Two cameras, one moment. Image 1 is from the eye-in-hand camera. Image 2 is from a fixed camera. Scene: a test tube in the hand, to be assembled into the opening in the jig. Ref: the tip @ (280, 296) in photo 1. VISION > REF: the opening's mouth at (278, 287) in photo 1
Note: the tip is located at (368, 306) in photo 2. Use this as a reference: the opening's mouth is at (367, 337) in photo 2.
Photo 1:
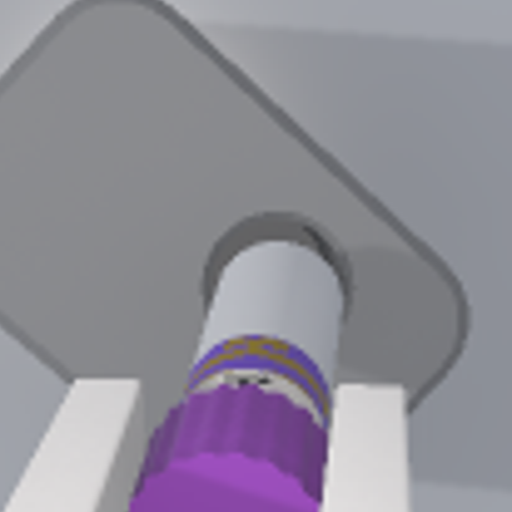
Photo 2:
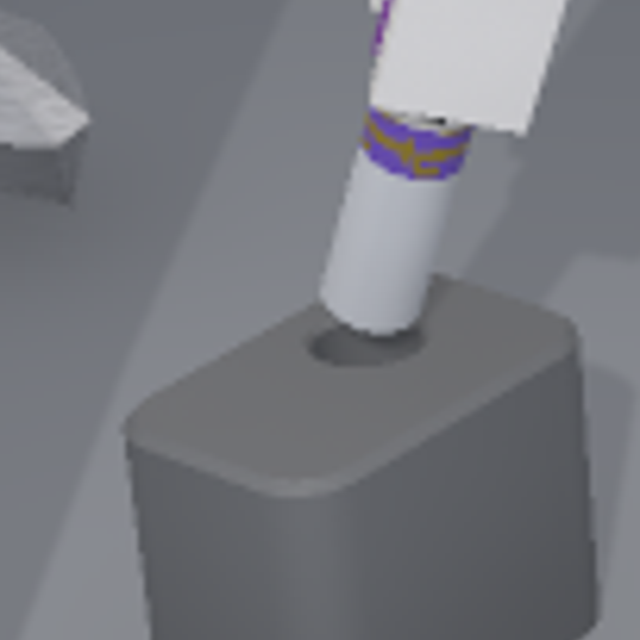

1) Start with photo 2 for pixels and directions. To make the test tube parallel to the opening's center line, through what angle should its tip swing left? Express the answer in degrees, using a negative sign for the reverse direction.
-17

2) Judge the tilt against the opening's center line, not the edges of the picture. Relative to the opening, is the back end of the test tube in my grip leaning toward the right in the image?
Yes

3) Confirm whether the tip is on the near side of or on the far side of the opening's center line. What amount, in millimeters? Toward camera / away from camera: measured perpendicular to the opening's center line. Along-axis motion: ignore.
Near side, 0.2 mm

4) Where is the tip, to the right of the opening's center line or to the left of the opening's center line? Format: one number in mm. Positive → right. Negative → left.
+0.6

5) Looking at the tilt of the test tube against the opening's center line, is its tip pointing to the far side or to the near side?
Far side

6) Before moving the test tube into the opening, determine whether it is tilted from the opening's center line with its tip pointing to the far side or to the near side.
Far side
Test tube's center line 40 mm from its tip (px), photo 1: (242, 468)
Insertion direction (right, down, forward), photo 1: [-0.15, -0.18, 0.97]
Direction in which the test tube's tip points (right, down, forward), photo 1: [0.02, -0.47, 0.88]
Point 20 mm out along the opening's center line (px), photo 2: (353, 204)
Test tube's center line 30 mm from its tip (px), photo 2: (419, 124)
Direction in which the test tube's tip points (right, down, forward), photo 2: [-0.19, 0.75, 0.63]
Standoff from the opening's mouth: 4.8 mm
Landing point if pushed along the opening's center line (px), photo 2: (372, 338)
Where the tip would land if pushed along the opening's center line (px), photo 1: (276, 293)

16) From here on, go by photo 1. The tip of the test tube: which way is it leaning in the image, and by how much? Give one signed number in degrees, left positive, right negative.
-10°
